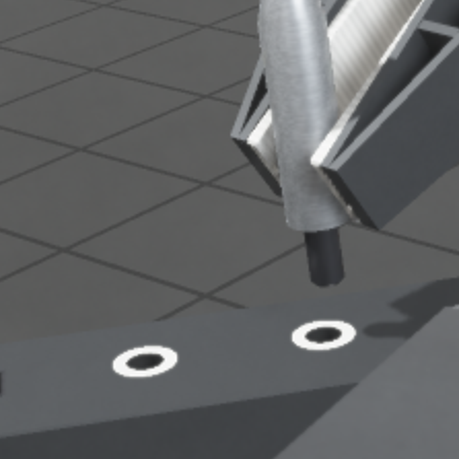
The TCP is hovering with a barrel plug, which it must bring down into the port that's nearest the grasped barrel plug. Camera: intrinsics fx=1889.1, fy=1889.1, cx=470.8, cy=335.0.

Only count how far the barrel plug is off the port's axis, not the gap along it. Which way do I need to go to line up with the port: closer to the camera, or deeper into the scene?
Closer to the camera.

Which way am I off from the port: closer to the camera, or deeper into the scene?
Deeper into the scene.

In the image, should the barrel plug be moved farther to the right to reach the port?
No

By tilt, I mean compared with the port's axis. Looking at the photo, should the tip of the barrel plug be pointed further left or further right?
It should be pointed further left.

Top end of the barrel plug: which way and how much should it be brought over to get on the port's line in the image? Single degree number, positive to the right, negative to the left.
2°

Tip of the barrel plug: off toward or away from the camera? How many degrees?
Toward, 2°
